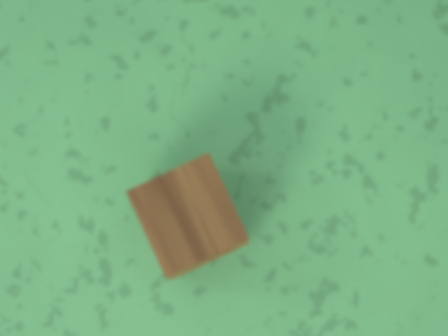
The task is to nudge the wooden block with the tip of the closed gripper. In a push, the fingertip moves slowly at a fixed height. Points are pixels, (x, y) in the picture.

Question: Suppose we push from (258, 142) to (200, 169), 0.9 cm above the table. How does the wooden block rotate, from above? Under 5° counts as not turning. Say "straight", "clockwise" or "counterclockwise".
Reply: counterclockwise

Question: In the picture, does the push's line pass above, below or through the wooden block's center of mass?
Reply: Above it

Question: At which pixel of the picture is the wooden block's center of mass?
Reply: (190, 219)

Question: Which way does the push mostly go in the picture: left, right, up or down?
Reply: left
